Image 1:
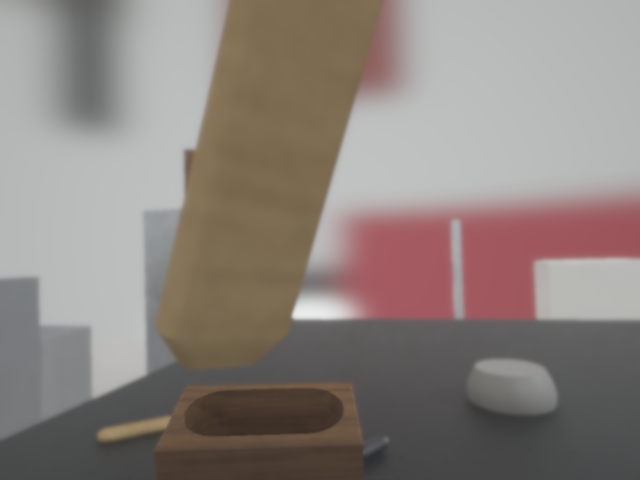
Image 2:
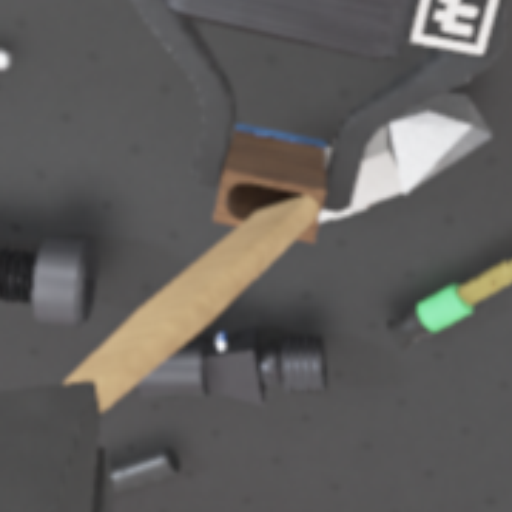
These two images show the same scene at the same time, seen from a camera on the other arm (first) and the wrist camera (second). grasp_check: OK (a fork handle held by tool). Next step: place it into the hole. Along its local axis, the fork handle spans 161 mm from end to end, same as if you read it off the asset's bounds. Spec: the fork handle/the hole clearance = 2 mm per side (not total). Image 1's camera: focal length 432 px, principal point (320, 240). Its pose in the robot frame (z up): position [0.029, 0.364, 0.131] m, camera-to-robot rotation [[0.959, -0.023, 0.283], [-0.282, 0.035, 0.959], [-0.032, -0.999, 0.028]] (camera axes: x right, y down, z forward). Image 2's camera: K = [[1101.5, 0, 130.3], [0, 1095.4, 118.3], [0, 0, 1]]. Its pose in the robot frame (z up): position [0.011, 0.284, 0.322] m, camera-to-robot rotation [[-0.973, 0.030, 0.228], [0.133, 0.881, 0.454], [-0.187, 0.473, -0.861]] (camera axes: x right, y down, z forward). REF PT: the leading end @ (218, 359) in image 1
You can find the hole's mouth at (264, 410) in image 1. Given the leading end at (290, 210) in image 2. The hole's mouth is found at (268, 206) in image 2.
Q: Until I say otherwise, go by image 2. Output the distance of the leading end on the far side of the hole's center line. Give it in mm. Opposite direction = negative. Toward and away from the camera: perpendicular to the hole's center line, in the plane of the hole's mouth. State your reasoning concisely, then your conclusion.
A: Image 2: leading end at (290, 210), hole at (268, 206)
Image 1: leading end at (218, 359), hole at (264, 410)
Let g be the gap along the axis, d the offset away from image 2's camera, and s the offset to the right in image 2
s ≈ 4.9 mm
In image 2 it looks 0.2 mm out along the axis: 0.32 g + 0.95 d - 0.03 s = 0.2
In image 1 it looks 5.8 mm out along the axis: 0.83 g + 0.56 d + 0.01 s = 5.8
Solving: g = 8.6 mm, d = -2.5 mm
So: -2.5
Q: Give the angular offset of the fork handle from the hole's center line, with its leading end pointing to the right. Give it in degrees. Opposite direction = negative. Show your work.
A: Leading end at (290, 210)
50 mm back along its center line: (202, 290)
If it were straight, that would be at (283, 303)
The difference has a component of 82.6 px to the left
At about 5.74 px/mm, that's 82.6 / 5.74 = 14.4 mm
Its back end leans asin(14.4 / 50) = 17° that way, so its leading end points to the right
So: +17
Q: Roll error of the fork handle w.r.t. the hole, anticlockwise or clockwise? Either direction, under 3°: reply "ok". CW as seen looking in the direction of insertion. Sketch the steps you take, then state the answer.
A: Across its leading end, its midline runs from (287, 203) to (293, 217)
Matched to the hole, that would run from (292, 203) to (289, 217)
So it's rolled about 35° anticlockwise
So: Anticlockwise
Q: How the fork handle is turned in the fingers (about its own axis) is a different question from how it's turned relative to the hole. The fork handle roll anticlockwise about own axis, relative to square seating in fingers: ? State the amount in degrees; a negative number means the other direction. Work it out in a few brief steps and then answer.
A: Across its leading end, its midline runs from (287, 203) to (293, 217)
Square in the fingers, that would run from (290, 203) to (291, 218)
So it's rolled about 18° anticlockwise
So: +18
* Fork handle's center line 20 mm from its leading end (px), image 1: (263, 189)
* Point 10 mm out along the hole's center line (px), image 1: (261, 336)
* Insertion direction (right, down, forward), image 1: [0.01, 0.98, 0.22]
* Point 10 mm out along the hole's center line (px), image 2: (266, 221)
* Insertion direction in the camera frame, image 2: [0.16, -0.24, 0.96]
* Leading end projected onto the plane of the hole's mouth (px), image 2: (291, 198)
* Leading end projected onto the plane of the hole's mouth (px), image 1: (223, 427)
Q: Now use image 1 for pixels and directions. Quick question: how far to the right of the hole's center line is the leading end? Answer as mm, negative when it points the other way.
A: -5.0
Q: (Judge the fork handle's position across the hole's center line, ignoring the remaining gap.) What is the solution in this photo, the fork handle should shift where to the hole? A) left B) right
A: B
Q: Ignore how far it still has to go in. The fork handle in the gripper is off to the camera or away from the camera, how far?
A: To the camera, 2.3 mm.
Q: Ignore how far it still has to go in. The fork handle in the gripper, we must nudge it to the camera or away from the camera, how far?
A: Away from the camera, 2.3 mm.
